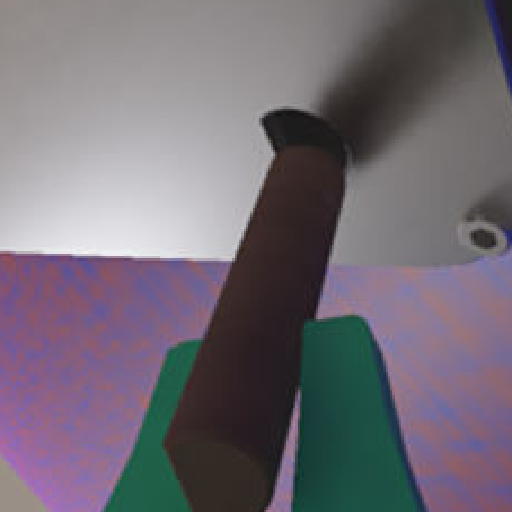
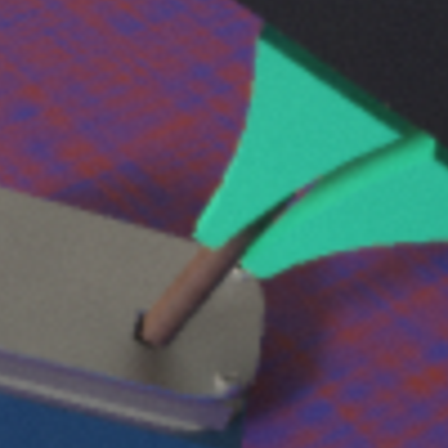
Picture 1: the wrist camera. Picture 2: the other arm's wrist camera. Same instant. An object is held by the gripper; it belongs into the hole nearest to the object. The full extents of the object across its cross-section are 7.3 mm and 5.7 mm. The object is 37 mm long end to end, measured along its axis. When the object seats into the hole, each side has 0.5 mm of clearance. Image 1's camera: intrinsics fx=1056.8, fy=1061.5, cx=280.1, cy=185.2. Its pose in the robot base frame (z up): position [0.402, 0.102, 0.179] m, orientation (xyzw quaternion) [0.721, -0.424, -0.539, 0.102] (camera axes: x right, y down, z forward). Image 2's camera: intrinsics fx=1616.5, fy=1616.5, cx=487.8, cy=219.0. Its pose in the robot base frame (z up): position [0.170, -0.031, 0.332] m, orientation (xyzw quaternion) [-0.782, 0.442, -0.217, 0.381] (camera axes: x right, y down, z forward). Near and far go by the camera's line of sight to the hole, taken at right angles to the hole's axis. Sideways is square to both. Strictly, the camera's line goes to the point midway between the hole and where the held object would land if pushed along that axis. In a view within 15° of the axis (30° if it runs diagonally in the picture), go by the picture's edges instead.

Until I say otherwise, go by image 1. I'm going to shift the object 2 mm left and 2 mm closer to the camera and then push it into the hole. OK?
No. Swing the object's rear end 6 degrees left and 21 degrees farther from the camera, pivoting on its tip. Then make that move, and slide it straight in.
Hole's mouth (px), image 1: (301, 149)
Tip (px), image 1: (305, 181)
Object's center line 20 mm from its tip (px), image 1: (265, 311)
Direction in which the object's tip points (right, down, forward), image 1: [0.16, -0.46, 0.87]
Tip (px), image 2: (151, 333)
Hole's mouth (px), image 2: (151, 329)
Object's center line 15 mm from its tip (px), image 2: (201, 273)
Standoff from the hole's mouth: 1 mm
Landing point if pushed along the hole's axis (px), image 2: (149, 338)
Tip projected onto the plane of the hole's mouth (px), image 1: (311, 171)

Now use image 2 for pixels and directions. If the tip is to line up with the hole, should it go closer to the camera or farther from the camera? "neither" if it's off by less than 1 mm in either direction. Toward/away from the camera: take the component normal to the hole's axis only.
Farther

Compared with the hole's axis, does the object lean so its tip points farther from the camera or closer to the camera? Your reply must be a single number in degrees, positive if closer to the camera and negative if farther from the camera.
14

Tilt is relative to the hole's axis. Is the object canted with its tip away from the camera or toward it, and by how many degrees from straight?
Tip toward the camera, 14°
